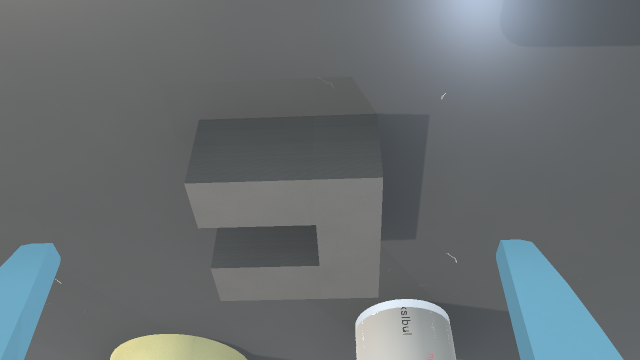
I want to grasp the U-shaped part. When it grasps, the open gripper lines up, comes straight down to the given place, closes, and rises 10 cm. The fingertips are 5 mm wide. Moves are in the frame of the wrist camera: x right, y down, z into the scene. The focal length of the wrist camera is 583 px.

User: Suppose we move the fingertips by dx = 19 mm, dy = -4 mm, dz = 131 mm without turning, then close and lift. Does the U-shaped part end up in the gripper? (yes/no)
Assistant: yes

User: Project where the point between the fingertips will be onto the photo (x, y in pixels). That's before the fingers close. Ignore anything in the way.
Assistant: [347, 200]

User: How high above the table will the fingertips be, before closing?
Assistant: 13 mm

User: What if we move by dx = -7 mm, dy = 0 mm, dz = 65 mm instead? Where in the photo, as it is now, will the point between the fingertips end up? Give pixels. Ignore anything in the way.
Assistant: [269, 222]

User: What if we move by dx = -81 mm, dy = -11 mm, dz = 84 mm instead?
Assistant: [45, 185]

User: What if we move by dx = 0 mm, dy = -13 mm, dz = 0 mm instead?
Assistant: [275, 176]

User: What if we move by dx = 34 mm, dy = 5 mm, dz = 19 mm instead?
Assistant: [439, 263]
